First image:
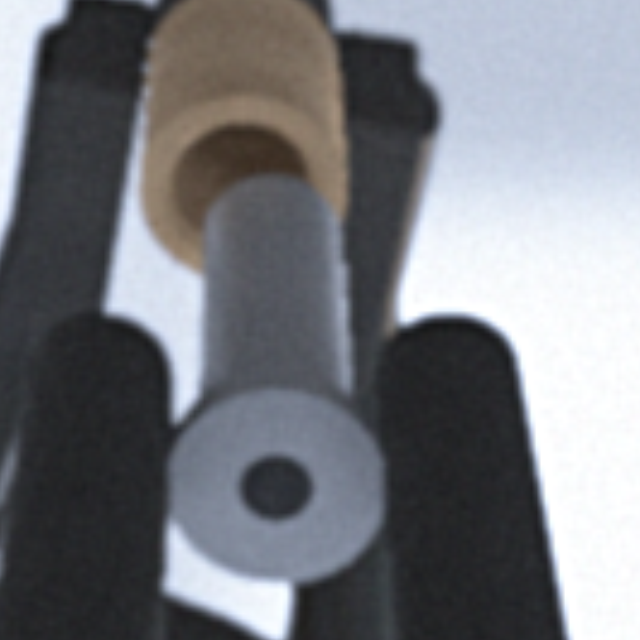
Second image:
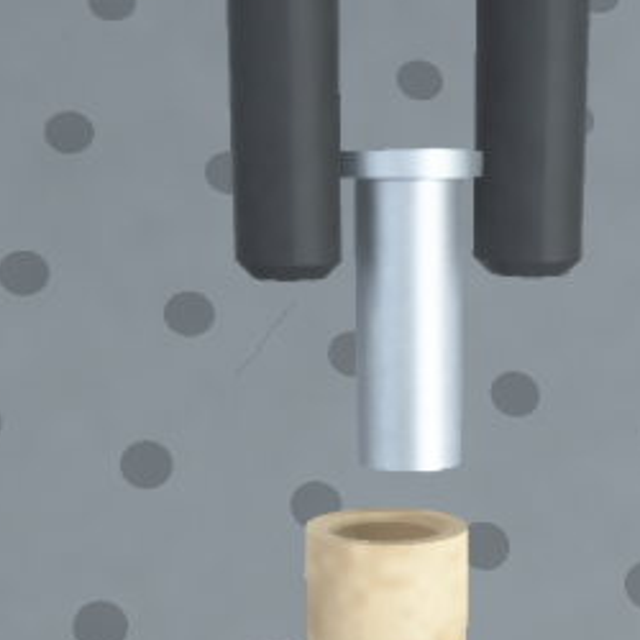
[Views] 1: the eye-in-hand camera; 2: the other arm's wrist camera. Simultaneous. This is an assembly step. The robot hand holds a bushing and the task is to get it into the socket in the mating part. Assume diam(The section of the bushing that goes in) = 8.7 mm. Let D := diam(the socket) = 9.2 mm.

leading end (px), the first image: [272, 237]
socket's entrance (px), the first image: [242, 191]
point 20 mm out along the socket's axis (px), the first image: [240, 374]
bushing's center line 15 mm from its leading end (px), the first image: [274, 376]
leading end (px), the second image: [409, 461]
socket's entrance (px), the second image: [386, 525]
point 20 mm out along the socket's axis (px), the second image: [385, 285]
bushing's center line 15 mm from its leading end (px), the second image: [408, 279]
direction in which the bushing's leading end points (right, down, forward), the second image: [0.00, 0.96, 0.28]
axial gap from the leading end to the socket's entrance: 5 mm
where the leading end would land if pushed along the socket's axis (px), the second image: [409, 525]
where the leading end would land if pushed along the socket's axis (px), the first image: [271, 192]
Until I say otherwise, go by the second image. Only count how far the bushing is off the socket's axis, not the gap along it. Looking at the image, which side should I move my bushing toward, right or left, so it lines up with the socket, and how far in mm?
Left, 2 mm
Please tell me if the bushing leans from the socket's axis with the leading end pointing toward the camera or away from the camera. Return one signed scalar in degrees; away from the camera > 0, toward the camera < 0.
-1
